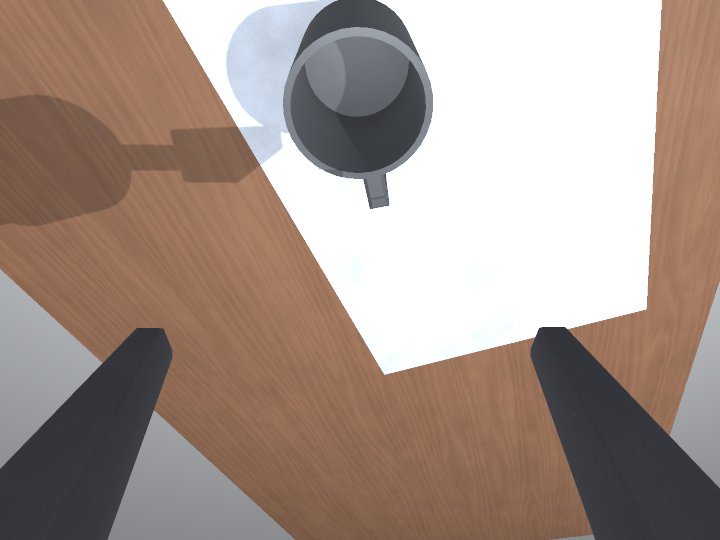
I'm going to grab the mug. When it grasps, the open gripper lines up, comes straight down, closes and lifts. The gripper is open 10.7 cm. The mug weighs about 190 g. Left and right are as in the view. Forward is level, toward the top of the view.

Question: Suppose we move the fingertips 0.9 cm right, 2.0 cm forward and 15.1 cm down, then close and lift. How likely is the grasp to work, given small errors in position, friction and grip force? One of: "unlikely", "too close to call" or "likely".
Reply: likely

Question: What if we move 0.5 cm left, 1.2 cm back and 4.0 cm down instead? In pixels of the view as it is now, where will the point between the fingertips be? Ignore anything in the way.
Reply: [339, 281]

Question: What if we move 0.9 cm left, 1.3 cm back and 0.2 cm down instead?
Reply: [323, 360]
